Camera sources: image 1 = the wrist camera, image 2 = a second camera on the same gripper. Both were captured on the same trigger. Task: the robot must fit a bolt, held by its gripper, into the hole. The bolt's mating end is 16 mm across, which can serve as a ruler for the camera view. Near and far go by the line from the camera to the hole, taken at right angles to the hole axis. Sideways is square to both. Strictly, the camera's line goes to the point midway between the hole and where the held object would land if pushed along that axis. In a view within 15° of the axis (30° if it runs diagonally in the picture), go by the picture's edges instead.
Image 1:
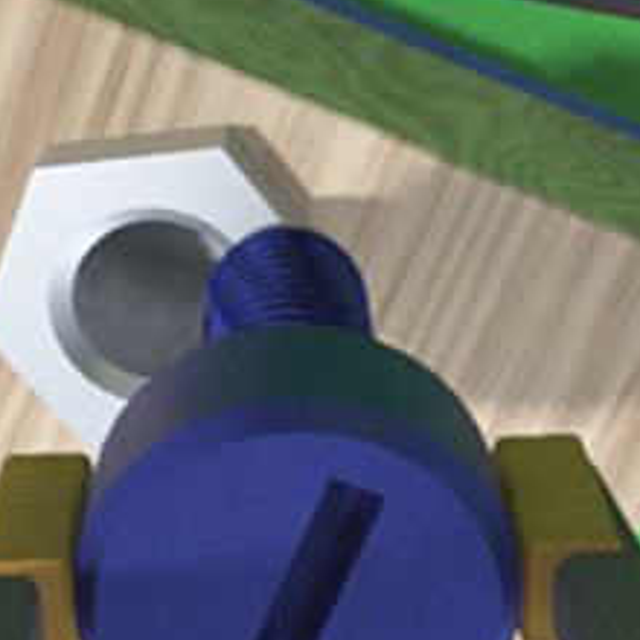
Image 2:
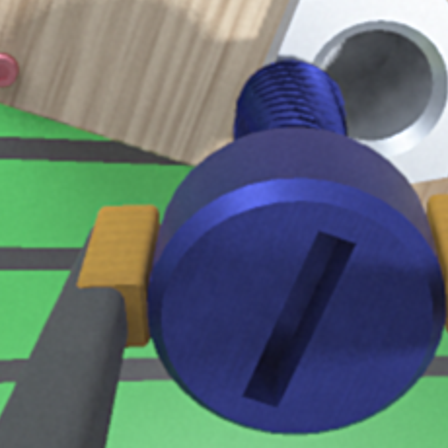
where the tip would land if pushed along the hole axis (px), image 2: (288, 106)
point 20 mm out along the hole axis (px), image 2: (403, 141)
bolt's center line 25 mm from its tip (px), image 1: (290, 409)
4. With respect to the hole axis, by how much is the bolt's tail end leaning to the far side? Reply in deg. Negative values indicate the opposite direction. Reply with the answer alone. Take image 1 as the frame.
-3
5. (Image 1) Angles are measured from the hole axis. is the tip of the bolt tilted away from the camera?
yes
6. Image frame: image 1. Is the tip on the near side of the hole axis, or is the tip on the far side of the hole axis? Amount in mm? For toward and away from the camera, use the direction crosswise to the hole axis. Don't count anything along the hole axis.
5.1 mm to the near side
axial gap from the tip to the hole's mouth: 0.8 mm
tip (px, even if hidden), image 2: (289, 108)
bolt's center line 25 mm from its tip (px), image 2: (292, 183)
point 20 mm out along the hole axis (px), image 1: (123, 401)
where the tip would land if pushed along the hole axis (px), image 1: (287, 295)
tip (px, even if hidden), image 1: (286, 298)
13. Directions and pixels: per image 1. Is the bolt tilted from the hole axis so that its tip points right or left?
left
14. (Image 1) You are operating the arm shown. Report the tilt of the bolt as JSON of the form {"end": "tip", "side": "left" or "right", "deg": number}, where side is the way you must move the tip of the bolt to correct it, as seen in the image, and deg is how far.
{"end": "tip", "side": "right", "deg": 4}
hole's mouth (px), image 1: (155, 309)
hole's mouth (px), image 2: (377, 90)
